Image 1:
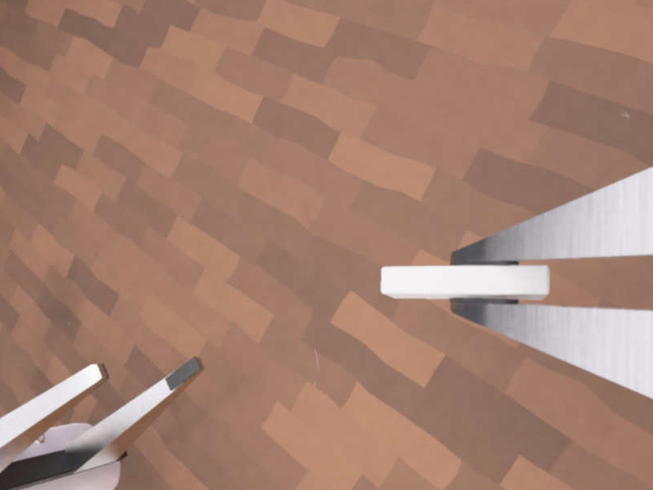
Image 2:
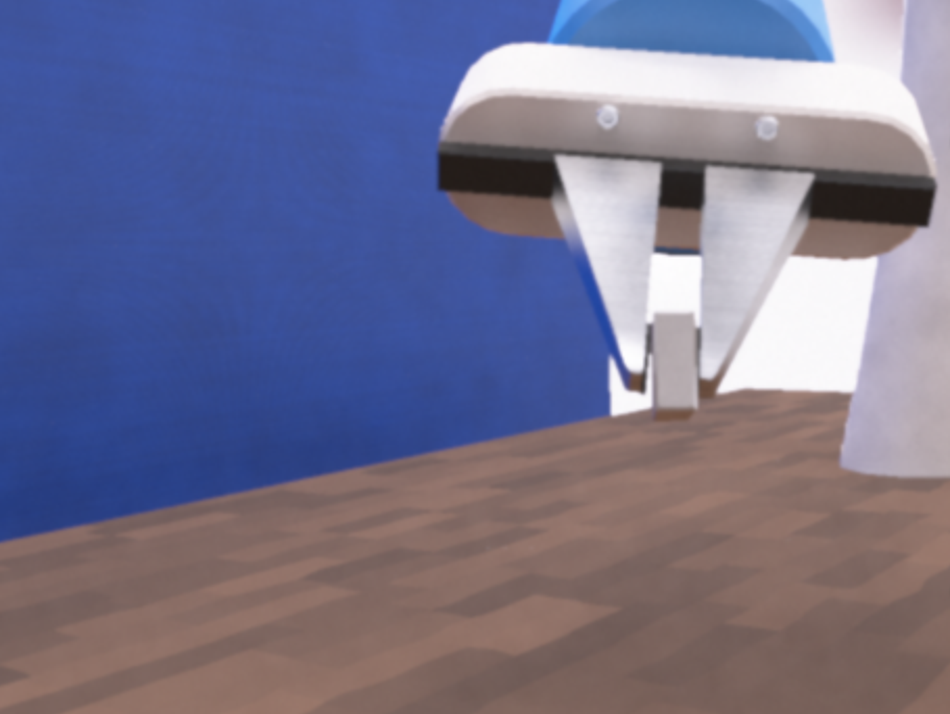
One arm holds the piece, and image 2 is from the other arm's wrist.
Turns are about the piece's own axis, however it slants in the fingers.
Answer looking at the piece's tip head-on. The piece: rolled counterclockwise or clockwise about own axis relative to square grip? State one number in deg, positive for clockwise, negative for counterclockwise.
-5.9
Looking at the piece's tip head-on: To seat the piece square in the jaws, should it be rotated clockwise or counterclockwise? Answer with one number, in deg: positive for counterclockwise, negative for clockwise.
-5.9
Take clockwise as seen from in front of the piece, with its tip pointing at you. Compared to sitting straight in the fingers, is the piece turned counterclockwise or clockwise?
Counterclockwise
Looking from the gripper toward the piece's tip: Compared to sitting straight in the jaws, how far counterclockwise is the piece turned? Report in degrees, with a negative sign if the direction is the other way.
-5.9
